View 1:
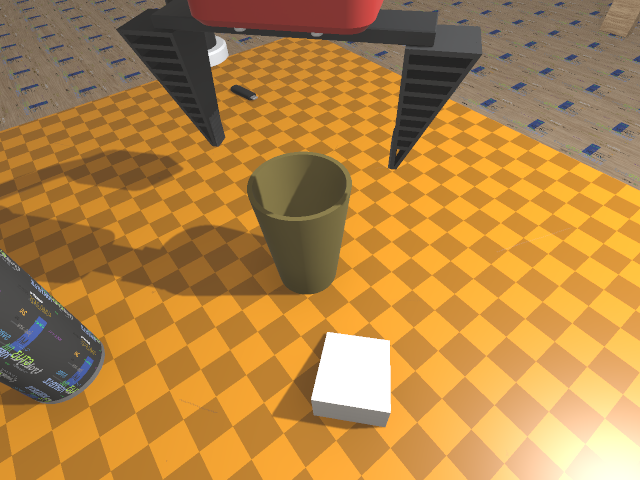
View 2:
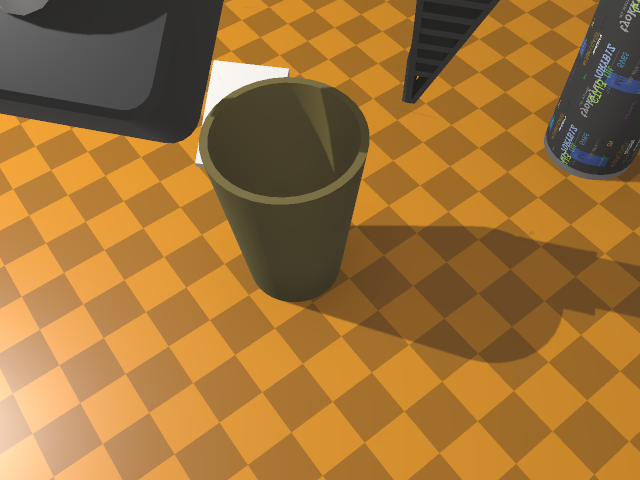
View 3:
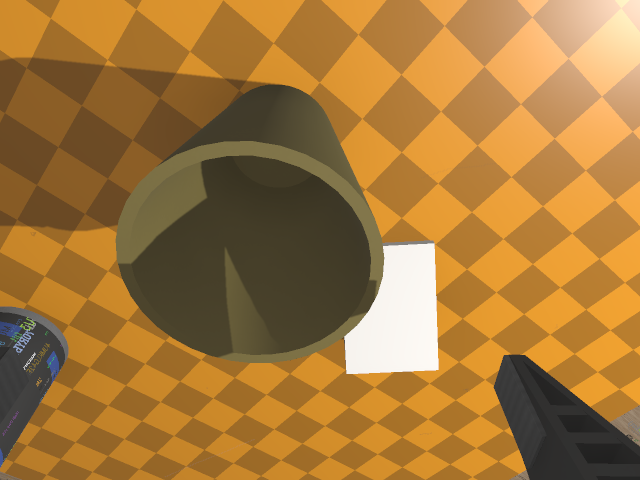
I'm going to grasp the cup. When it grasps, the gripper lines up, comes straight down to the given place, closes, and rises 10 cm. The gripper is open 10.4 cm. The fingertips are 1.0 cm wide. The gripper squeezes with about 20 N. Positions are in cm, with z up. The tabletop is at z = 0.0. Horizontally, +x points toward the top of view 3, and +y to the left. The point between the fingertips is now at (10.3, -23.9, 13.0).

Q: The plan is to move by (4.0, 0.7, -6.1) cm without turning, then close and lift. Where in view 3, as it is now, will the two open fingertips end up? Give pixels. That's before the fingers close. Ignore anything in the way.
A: (66, 104) and (432, 113)

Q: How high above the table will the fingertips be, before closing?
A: 6.9 cm

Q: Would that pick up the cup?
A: No.
